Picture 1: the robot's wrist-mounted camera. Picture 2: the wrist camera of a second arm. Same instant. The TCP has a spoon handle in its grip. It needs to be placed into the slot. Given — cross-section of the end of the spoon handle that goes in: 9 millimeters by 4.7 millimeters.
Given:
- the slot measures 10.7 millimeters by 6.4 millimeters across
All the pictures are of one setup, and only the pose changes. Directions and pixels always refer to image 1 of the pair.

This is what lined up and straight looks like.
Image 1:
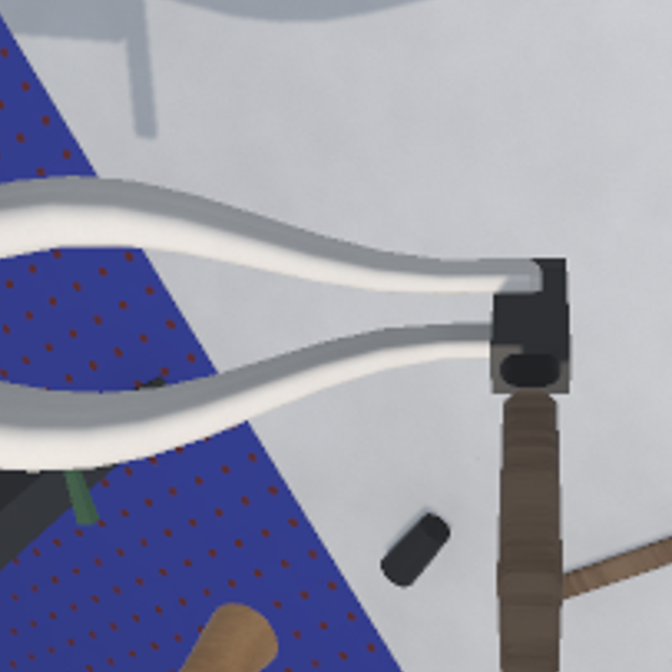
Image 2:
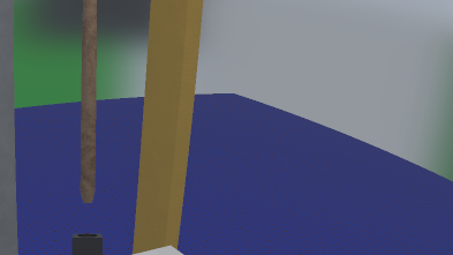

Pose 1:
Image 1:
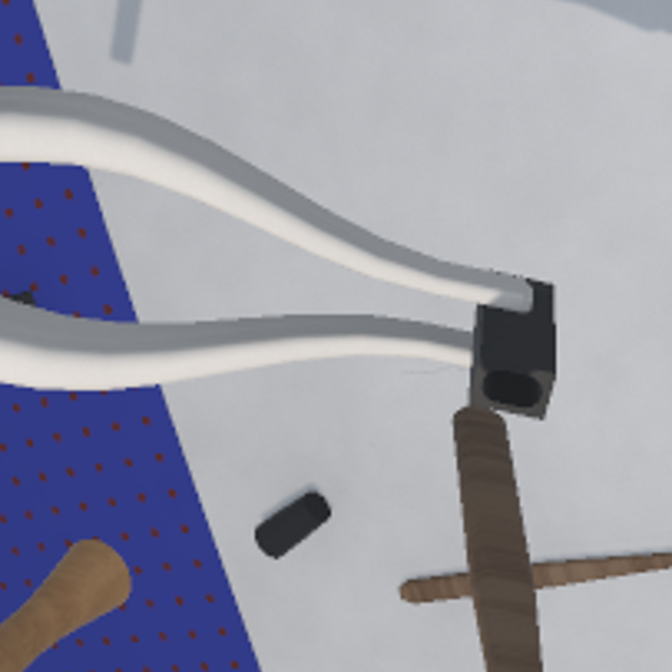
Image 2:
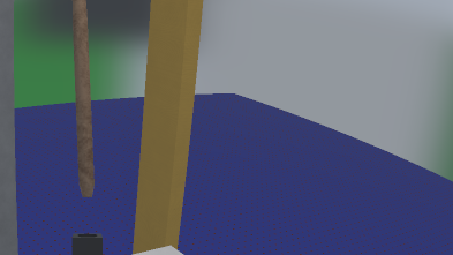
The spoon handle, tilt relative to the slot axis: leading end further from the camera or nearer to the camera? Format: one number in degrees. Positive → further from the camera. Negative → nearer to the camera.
+2
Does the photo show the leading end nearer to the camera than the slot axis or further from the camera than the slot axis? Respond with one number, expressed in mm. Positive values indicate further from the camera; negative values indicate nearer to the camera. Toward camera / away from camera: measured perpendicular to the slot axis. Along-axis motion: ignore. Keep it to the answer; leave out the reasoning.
-1.2
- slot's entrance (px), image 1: x=512, y=389

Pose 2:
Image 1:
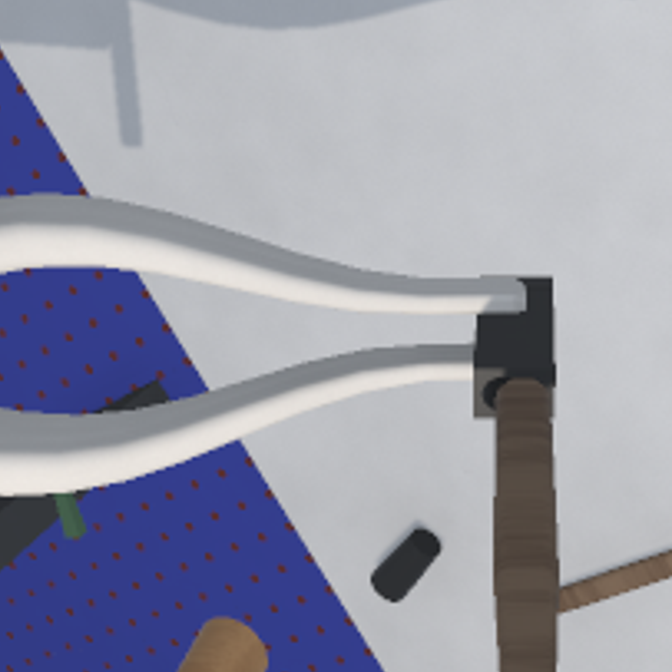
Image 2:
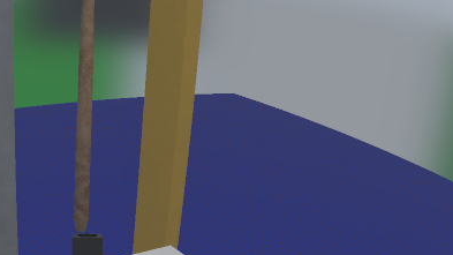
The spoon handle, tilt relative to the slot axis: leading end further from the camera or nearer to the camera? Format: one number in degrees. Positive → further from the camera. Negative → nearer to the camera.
-1
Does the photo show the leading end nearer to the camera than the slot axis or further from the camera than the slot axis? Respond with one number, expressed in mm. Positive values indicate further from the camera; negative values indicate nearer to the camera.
-2.1
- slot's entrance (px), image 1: x=514, y=394
